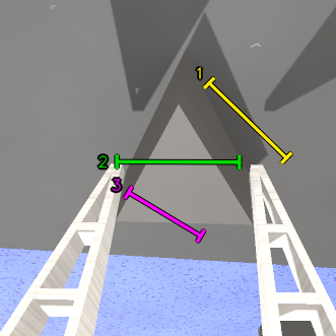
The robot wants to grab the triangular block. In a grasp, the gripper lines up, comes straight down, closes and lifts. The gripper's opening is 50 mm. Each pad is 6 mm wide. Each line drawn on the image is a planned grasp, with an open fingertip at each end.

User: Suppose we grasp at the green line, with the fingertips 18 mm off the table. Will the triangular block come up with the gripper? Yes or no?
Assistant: Yes
